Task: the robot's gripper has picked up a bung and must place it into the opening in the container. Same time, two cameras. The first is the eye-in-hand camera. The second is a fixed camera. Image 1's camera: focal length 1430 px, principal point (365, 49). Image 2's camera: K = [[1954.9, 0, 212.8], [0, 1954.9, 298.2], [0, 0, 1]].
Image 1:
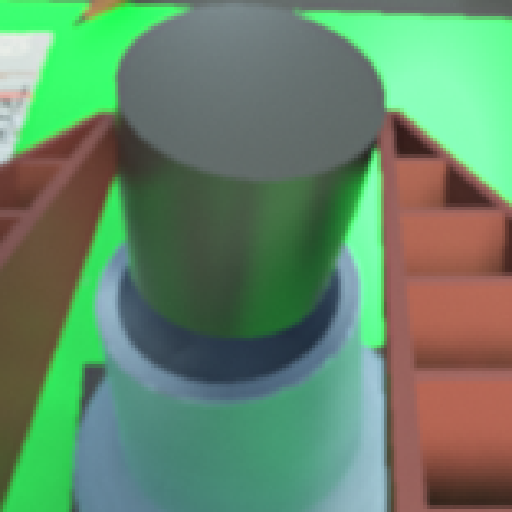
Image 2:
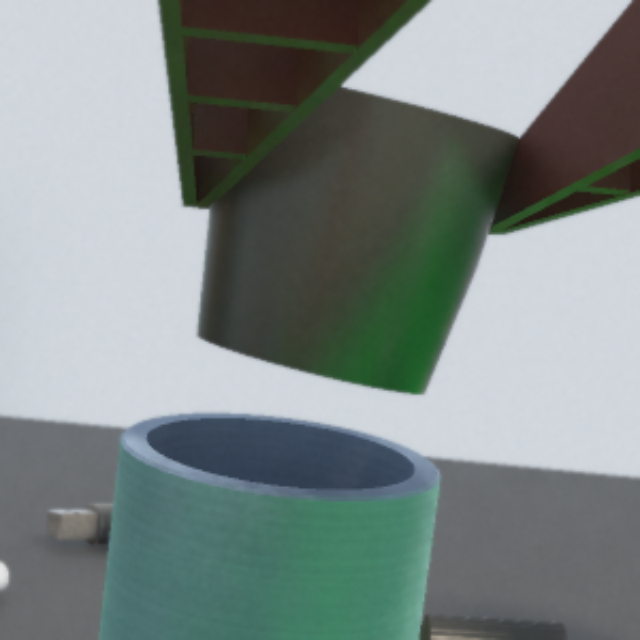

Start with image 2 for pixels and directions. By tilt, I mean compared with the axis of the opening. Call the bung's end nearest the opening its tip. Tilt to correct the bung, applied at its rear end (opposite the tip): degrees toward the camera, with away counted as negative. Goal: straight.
6°
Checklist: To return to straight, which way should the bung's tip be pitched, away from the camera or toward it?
The tip should be pitched 6° away from the camera.
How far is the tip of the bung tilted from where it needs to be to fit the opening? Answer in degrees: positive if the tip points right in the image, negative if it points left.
-7°
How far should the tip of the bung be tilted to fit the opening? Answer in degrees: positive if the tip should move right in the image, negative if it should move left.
+7°
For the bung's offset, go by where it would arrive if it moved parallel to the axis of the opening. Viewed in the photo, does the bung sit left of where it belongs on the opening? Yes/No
No
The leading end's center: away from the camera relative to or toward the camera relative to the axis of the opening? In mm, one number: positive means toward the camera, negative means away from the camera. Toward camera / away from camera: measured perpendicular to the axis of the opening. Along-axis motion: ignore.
3.6
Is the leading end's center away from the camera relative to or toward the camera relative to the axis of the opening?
Toward
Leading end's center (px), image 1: (230, 260)
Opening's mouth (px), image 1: (229, 289)
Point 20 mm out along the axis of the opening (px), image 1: (218, 187)
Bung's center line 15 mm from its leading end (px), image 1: (241, 173)
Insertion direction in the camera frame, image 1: [0.00, 0.74, 0.67]
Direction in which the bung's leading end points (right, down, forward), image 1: [-0.15, 0.78, 0.60]
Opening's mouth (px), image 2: (280, 451)
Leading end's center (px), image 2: (310, 363)
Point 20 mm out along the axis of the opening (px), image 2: (302, 273)
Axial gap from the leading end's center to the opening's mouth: 10.9 mm
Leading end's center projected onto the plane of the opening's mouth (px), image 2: (298, 461)
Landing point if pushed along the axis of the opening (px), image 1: (236, 314)
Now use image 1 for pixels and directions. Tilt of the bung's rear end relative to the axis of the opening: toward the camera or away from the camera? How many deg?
Away, 3°
